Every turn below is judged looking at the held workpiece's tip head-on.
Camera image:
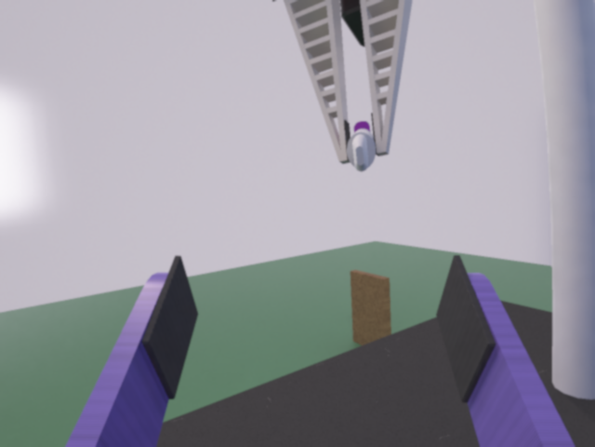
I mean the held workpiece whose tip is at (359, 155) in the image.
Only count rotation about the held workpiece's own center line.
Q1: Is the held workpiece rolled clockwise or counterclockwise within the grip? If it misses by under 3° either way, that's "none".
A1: clockwise
